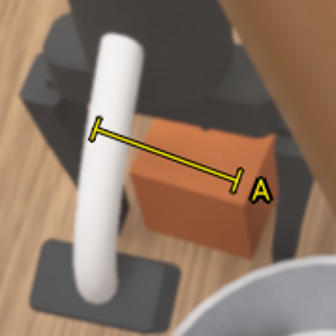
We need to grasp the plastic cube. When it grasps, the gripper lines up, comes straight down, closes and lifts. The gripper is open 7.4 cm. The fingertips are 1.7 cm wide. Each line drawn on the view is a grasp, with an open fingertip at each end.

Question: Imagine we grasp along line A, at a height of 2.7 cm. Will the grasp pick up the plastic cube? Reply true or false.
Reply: false
